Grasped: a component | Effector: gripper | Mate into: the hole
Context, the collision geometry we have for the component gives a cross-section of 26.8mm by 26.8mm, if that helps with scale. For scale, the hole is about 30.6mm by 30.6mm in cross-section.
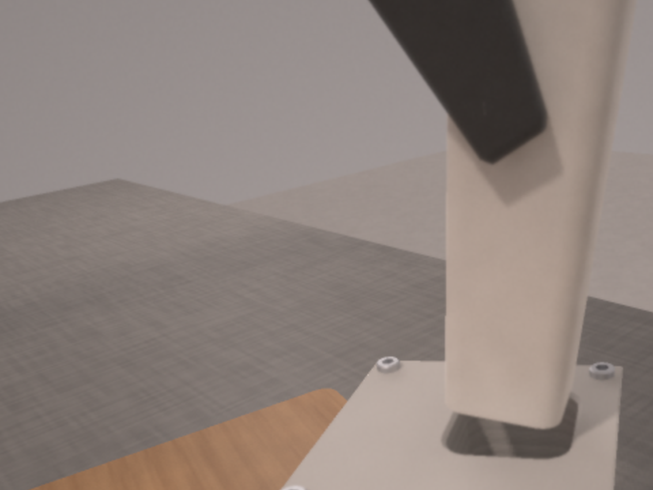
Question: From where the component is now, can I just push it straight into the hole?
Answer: Not yet. Tilt the component's tail end 7.4° left, pivoting on its lower end. Roll it 3.0° counterclockwise, as seen from its tail end. Shift the component 0.0018 m away from the camera. Then guide it straight in.

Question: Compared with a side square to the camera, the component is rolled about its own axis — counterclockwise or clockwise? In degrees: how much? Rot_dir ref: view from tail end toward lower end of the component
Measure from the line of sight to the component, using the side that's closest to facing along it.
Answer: Clockwise, 10.4°

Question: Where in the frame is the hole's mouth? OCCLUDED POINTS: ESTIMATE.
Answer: (513, 419)

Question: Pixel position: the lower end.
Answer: (511, 390)

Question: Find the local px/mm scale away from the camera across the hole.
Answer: 2.1

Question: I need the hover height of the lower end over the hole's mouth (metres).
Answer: 0.0090 m

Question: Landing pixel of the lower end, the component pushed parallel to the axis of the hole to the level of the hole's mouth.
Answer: (513, 423)
